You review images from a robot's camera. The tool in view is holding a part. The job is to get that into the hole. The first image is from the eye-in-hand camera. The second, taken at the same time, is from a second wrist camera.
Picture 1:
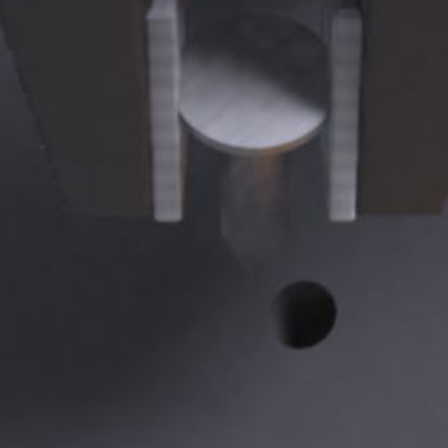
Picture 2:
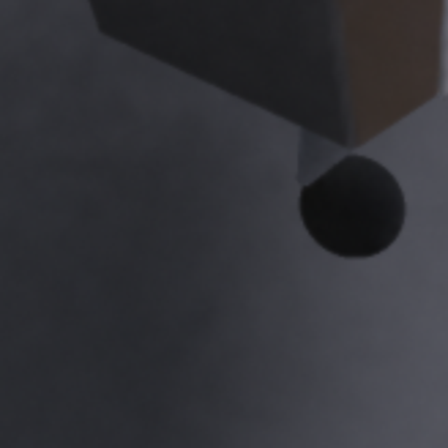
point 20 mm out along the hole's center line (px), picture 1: [229, 235]
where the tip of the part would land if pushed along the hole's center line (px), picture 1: [269, 292]
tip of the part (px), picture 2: [303, 180]
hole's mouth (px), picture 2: [352, 206]
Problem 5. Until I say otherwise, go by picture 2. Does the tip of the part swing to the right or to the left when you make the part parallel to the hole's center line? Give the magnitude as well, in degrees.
right, 7 degrees
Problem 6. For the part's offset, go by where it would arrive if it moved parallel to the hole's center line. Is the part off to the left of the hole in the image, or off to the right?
It's off to the left.
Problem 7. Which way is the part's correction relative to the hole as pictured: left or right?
Right
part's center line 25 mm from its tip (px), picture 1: [254, 102]
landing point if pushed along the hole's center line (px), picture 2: [288, 203]
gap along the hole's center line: 4.5 mm
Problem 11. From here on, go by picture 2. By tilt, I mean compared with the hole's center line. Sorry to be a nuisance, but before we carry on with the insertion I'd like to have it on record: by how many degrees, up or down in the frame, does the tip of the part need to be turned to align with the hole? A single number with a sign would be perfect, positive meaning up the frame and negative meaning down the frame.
+19°
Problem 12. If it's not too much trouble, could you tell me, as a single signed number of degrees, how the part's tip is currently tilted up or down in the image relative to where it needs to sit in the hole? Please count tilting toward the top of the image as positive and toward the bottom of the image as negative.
-19°
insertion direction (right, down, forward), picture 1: [0.31, 0.33, 0.89]
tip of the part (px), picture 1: [254, 276]
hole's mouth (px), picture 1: [301, 314]
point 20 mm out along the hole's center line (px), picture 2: [439, 92]
